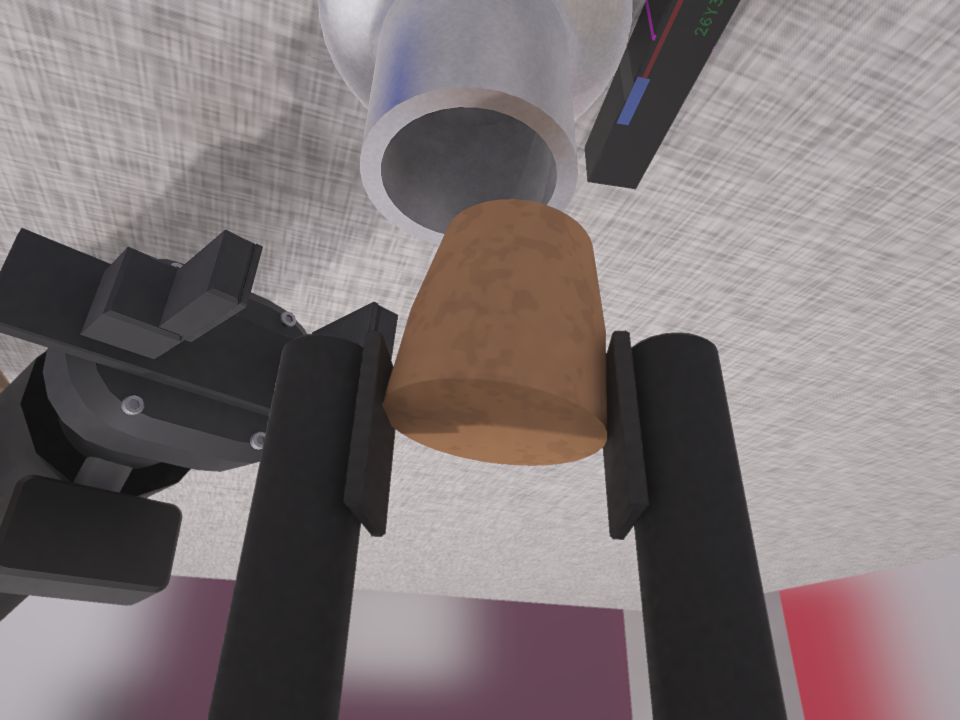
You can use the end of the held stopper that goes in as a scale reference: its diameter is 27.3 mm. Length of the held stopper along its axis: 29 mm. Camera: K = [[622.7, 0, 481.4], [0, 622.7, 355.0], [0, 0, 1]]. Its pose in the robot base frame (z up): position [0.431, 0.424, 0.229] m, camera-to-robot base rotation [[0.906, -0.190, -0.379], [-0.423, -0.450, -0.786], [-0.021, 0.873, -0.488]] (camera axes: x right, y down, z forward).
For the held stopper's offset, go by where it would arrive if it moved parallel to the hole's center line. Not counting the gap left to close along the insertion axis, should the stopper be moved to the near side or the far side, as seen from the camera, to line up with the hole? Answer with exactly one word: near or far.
near
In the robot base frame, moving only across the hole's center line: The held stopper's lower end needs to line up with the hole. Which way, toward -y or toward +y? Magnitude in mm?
+y, 4 mm
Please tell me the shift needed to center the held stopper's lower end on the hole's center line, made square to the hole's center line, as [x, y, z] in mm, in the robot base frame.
[-6.5, 4.4, 0.0]
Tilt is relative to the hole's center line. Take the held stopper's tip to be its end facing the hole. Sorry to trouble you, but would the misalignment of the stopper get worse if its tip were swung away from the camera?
No
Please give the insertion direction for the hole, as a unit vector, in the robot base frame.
[0.00, 0.00, -1.00]
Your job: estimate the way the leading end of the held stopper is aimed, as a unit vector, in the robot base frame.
[0.12, -0.02, -0.99]
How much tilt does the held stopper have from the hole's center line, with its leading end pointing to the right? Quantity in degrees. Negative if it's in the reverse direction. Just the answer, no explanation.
+7
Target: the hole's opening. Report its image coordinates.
(469, 180)
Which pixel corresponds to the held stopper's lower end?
(518, 250)
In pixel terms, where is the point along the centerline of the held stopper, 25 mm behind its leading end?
(496, 403)
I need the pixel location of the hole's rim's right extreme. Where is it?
(556, 181)
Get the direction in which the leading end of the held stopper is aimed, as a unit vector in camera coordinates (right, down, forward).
[0.14, -0.88, 0.46]
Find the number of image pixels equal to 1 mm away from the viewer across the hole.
4.6
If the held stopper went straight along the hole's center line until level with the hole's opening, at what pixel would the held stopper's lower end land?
(517, 186)
